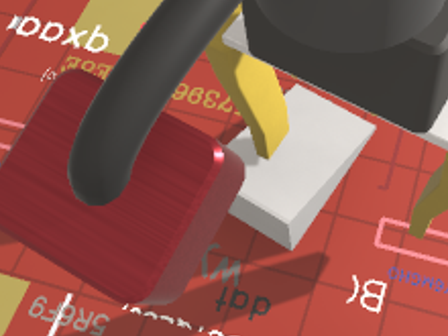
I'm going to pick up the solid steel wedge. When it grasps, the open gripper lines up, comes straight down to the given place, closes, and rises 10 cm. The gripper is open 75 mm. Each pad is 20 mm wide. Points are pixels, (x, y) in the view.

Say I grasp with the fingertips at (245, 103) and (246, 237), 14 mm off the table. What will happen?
It slips out as the fingers close.
